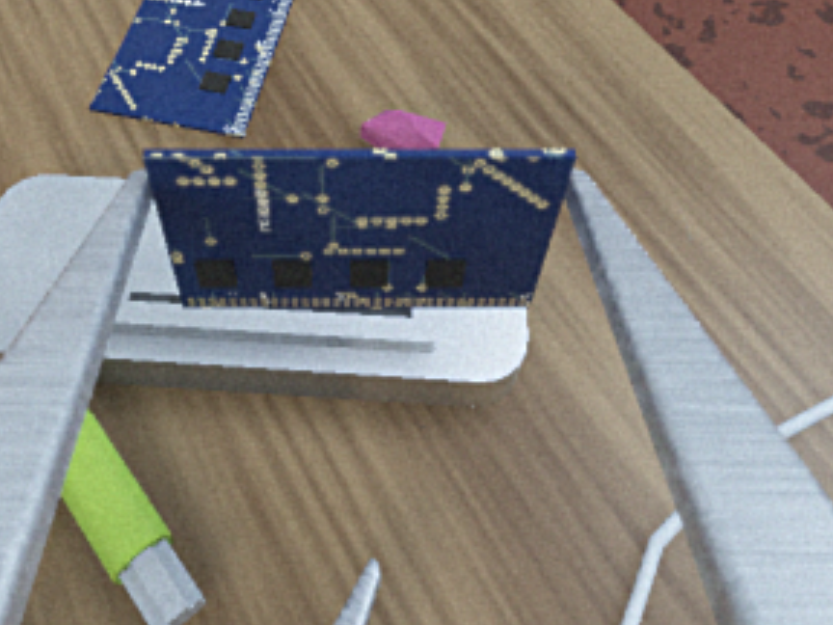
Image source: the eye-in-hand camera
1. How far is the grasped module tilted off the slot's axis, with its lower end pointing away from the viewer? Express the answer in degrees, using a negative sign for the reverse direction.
-1

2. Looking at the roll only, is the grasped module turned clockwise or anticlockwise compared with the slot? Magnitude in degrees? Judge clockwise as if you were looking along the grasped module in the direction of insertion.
4 degrees anticlockwise

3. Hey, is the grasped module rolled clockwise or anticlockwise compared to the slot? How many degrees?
4 degrees anticlockwise
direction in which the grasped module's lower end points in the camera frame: [0.00, 0.66, 0.75]
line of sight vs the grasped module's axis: 28 degrees
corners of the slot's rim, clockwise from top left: (133, 291), (409, 308), (409, 317), (130, 300)

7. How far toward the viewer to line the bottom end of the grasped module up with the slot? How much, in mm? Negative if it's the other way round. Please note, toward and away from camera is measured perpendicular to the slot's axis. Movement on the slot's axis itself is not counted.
-21.2
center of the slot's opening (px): (269, 304)
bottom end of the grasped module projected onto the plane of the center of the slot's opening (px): (355, 382)
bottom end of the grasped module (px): (356, 304)
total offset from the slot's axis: 28.2 mm
